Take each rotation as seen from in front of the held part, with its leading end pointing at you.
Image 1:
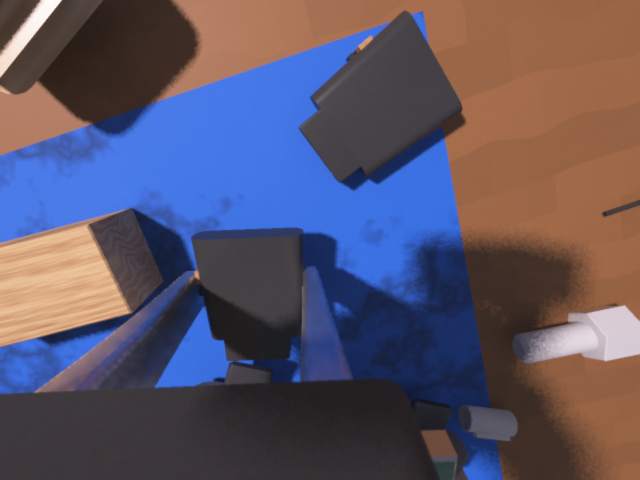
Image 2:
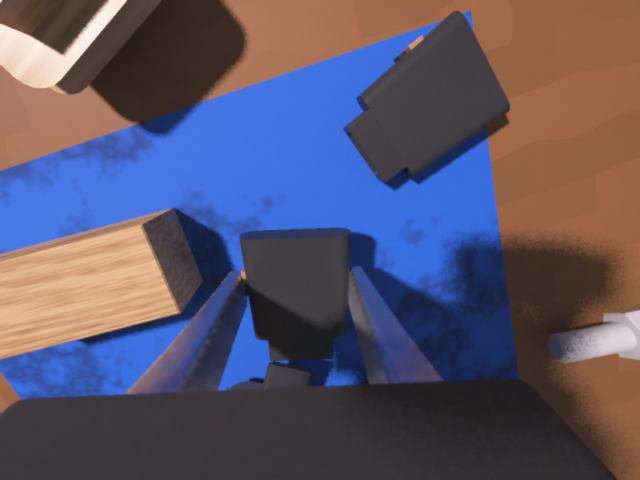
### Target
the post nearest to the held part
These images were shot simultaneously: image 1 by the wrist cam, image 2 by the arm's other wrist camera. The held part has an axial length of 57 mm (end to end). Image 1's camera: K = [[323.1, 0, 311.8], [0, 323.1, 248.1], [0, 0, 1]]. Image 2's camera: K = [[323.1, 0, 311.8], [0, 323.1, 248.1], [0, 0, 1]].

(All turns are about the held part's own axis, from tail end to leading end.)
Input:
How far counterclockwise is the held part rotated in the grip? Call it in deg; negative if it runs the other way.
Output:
0.0
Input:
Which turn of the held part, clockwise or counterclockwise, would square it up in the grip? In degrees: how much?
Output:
0.0 deg
